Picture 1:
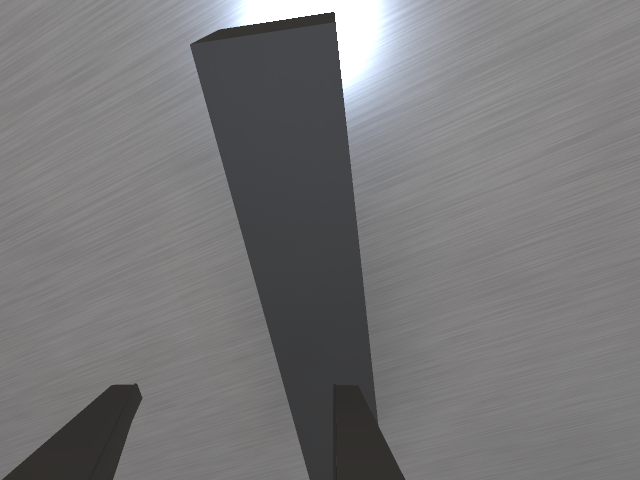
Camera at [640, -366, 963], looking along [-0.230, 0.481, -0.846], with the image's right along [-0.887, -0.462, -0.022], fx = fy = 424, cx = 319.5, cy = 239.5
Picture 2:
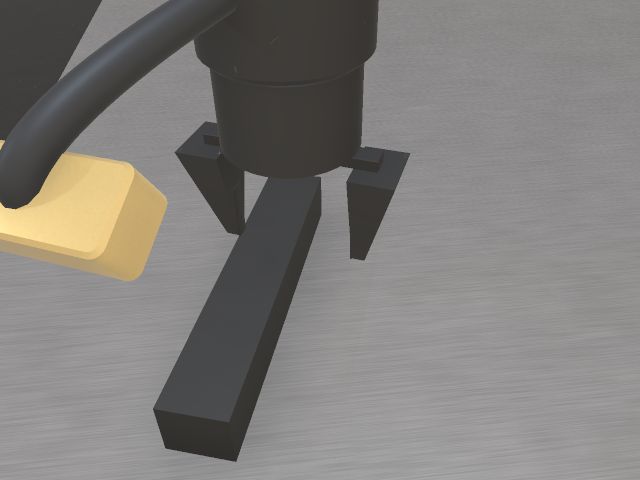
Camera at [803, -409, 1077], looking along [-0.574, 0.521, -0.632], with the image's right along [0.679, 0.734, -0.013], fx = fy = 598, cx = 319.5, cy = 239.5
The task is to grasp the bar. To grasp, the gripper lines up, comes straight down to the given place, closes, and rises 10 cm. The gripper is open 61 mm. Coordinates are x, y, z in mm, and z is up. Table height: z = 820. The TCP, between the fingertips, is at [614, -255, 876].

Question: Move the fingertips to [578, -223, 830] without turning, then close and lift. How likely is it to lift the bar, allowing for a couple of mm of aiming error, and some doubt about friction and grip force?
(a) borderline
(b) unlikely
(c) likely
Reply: a
